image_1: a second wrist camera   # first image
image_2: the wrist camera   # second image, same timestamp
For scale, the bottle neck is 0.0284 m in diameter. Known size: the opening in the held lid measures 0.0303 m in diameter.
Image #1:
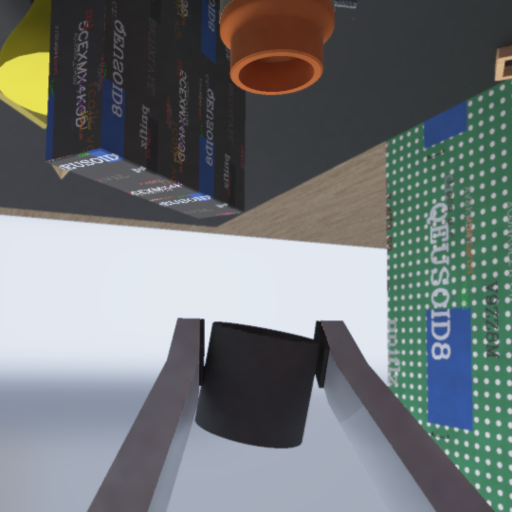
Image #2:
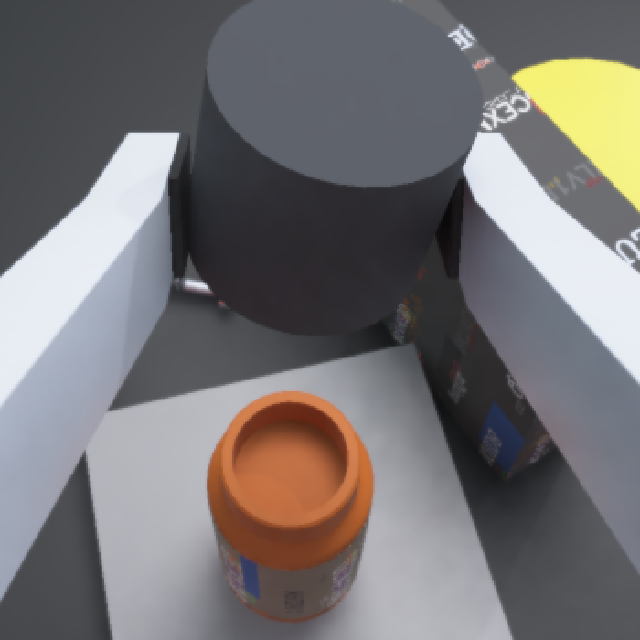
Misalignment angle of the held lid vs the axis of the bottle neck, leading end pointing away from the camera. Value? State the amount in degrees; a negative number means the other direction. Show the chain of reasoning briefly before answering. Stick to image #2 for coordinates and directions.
Leading end at [303, 235]
30 mm back along its center line: [345, 83]
If it were straight, that would be at [305, 104]
The difference has a component of 23.7 px away from the camera
At about 6.67 px/mm, that's 23.7 / 6.67 = 3.6 mm
Its rear end leans asin(3.6 / 30) = 7° that way, so its leading end points toward the camera
=> -7
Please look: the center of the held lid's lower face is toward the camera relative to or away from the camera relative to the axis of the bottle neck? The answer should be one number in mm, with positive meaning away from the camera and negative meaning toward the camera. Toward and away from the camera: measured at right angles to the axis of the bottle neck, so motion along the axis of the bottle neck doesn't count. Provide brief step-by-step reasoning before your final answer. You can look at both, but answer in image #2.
Image #2: leading end at [303, 235], bottle neck at [290, 456]
Image #1: leading end at [266, 331], bottle neck at [276, 75]
Let g be the gap along the axis, d the offset away from image #2's camera, and s the offset to the right in image #2
s ≈ 2.0 mm
In image #2 it looks 30.0 mm out along the axis: 0.33 g + 0.94 d - 0.01 s = 30.0
In image #1 it looks 72.8 mm out along the axis: 0.9 g + 0.44 d - 0.06 s = 72.8
Solving: g = 79.0 mm, d = 4.2 mm
=> 4.2
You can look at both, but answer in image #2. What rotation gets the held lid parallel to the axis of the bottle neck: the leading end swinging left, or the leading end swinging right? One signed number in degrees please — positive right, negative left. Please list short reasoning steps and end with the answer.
Leading end at [303, 235]
30 mm back along its center line: [345, 83]
If it were straight, that would be at [305, 104]
The difference has a component of 40.4 px right
At about 8.47 px/mm, that's 40.4 / 8.47 = 4.8 mm
Its rear end leans asin(4.8 / 30) = 9° that way, so its leading end points left
=> 9
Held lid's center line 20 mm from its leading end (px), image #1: [254, 395]
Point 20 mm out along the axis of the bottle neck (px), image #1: [275, 138]
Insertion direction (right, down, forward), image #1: [0.02, -1.00, 0.07]
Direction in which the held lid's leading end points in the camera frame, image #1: [0.17, -0.98, -0.05]
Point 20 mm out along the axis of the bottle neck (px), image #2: [290, 419]
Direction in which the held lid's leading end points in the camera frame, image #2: [-0.16, 0.64, 0.75]
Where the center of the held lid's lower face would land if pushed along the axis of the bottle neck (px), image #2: [300, 437]
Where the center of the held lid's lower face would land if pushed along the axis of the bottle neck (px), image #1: [268, 81]
